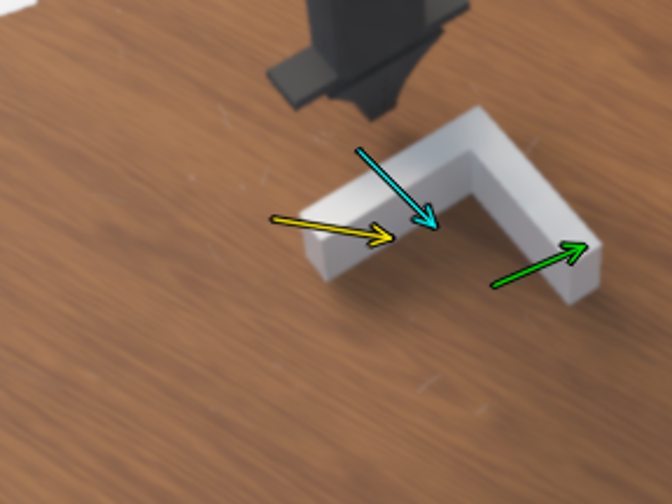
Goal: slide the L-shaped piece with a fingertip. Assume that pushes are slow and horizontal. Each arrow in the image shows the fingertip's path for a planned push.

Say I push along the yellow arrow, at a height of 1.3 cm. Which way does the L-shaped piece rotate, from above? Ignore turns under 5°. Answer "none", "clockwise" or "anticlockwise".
anticlockwise
